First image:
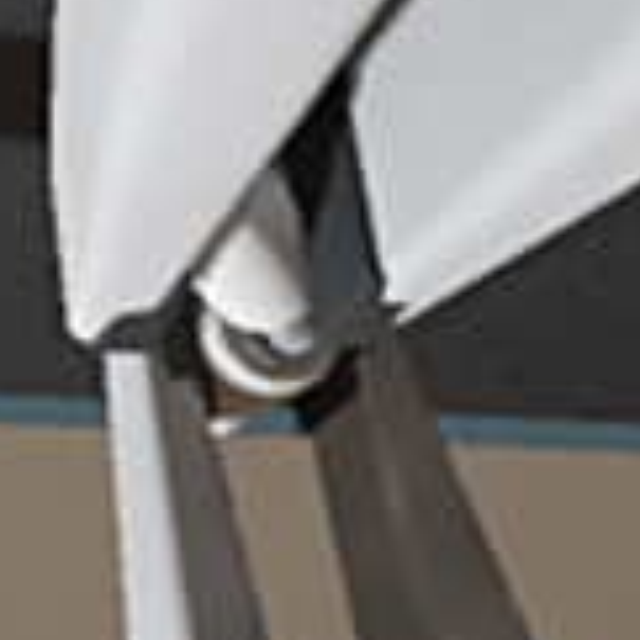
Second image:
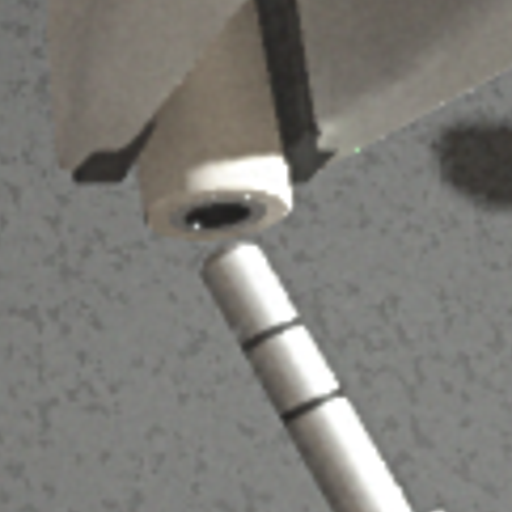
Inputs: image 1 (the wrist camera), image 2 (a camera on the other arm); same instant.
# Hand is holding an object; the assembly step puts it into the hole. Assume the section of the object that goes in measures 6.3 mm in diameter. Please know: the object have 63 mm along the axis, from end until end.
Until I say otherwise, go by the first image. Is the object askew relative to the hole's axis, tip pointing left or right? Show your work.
Tip at (295, 325)
50 mm back along its center line: (233, 229)
If it were straight, that would be at (461, 205)
The difference has a component of 215.3 px left
At about 11.52 px/mm, that's 215.3 / 11.52 = 18.7 mm
Its rear end leans asin(18.7 / 50) = 22° that way, so its tip points right
So: Right
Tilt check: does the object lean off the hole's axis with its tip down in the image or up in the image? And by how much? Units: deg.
Up, 1°
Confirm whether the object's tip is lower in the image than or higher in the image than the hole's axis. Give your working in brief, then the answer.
Tip at (295, 325), hole at (279, 323)
Gap along the axis ≈ 4.5 mm
Pushed straight in, it lands at (284, 333)
Its miss has a component of 9.7 px down in the image
Scale that way ≈ 8.58 px/mm
Offset = 9.7 / 8.58 = 1.1 mm
So: Lower
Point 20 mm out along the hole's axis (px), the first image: (332, 283)
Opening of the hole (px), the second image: (217, 215)
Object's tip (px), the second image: (223, 252)
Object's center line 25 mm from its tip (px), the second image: (356, 486)
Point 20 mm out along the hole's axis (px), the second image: (247, 407)
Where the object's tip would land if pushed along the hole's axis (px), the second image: (217, 210)
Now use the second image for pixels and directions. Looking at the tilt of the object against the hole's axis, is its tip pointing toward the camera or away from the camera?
Toward
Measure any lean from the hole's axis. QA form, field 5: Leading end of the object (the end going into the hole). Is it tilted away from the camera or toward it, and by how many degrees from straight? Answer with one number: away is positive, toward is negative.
-9°
